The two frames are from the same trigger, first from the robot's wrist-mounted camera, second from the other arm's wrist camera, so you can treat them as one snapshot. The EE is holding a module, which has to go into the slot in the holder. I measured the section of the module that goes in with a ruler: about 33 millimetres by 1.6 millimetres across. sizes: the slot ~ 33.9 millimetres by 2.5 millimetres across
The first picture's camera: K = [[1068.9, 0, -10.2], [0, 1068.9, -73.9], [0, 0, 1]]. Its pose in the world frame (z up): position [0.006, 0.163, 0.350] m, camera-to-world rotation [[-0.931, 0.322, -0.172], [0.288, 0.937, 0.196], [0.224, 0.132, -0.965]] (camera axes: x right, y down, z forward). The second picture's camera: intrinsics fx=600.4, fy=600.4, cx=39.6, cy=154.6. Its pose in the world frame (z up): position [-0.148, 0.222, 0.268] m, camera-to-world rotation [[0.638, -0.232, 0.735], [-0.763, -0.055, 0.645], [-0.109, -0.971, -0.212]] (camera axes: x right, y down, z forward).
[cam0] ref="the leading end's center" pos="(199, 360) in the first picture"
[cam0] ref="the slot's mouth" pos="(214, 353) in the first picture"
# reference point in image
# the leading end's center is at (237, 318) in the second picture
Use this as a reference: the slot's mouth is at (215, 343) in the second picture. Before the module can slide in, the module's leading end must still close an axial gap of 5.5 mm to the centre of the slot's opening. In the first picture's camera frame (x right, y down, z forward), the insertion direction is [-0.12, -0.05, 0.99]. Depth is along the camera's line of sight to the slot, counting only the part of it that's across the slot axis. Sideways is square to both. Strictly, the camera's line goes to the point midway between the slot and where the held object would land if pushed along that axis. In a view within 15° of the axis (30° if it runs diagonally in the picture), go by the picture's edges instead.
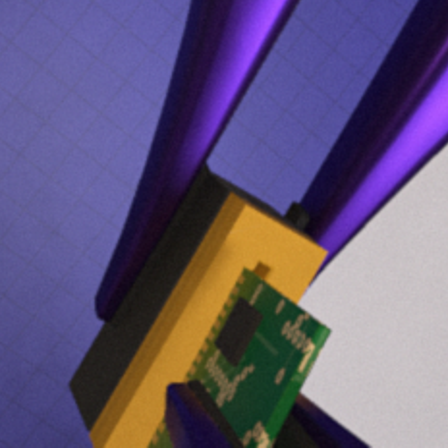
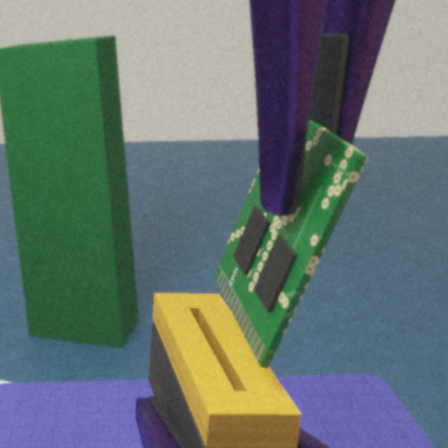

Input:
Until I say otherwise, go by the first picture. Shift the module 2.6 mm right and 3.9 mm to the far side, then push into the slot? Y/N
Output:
No. Tilt the module's rear end 15° to the far side, pivoting on its leading end. Then make that move, and slide it straight in.
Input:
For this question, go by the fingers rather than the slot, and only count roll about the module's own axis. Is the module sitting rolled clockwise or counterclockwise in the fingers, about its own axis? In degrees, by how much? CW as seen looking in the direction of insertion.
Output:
30° clockwise
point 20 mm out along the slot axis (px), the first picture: (258, 414)
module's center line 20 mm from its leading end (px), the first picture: (222, 394)
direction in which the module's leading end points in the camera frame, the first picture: [0.03, 0.16, 0.99]
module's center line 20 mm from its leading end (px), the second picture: (272, 239)
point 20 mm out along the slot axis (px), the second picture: (223, 258)
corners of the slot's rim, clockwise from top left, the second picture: (189, 306), (199, 306), (248, 390), (235, 389)
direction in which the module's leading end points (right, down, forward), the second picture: [-0.26, 0.91, 0.32]
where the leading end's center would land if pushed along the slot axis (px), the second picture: (234, 341)
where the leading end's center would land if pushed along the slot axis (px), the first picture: (188, 345)
